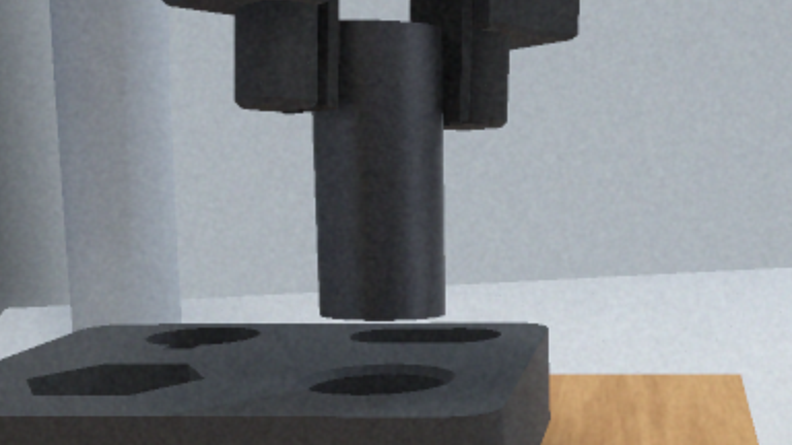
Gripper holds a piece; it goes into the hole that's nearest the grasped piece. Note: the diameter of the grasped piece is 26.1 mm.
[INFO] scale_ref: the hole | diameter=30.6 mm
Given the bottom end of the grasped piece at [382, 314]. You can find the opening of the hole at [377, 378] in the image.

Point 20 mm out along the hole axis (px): [372, 287]
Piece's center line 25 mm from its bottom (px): [379, 191]
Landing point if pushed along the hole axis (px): [387, 388]

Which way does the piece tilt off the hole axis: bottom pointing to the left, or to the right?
Left

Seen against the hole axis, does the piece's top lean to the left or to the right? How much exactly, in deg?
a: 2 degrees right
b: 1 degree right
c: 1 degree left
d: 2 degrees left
a

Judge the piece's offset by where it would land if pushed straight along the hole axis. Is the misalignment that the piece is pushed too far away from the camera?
No

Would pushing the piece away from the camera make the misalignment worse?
No
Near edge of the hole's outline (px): [378, 392]
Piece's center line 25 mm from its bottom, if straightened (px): [375, 191]
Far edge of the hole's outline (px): [377, 365]
